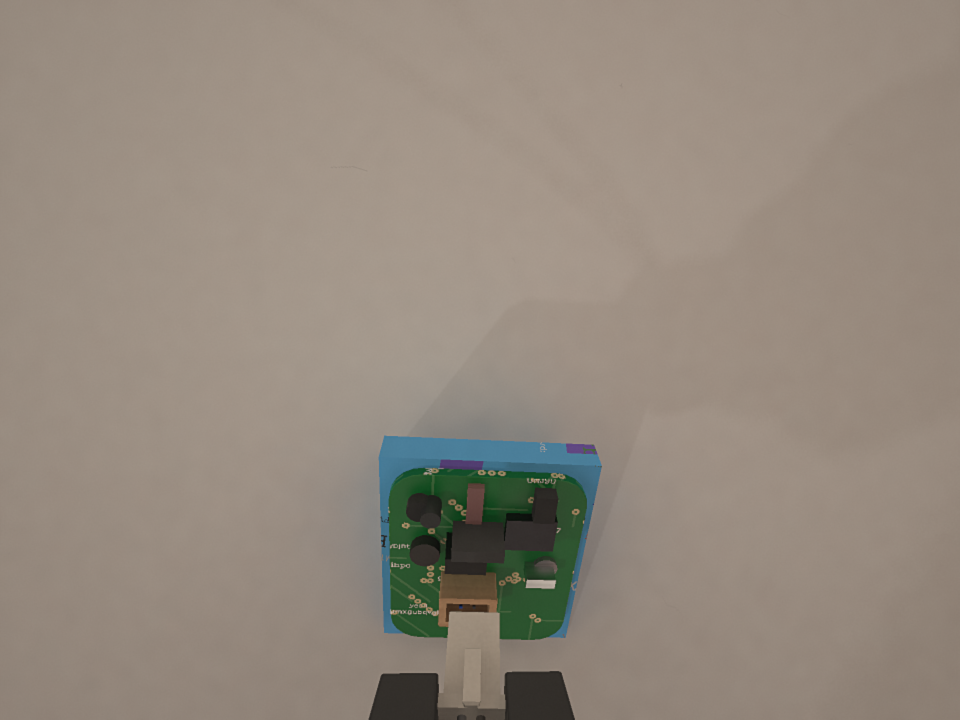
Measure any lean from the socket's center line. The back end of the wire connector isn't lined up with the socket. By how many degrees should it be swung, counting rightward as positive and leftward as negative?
+2°

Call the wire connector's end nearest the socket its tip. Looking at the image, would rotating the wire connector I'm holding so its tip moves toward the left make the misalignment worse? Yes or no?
No

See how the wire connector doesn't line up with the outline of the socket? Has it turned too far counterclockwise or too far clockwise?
counterclockwise

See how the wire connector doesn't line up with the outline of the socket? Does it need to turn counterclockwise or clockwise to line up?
clockwise

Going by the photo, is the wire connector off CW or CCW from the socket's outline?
It's off 3° CCW.

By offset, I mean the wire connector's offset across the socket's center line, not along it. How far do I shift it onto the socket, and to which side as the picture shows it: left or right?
1 mm to the left

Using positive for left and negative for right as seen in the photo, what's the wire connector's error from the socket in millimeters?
-1 mm

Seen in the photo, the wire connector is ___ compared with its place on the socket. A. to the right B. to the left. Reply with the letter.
A

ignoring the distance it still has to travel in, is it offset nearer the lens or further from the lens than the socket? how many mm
nearer the lens, 17 mm

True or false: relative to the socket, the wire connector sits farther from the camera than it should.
False

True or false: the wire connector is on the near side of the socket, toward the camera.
True

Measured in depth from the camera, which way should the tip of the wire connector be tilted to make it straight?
Away from the camera

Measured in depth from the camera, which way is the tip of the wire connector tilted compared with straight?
Toward the camera
